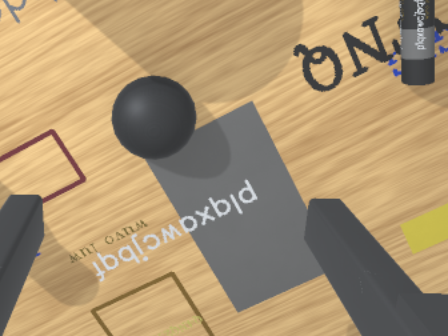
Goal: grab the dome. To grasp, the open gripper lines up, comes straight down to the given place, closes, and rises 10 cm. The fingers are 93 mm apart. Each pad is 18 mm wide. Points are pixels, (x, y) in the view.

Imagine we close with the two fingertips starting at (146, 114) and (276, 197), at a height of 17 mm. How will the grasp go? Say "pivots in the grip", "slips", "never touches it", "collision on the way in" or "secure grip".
collision on the way in
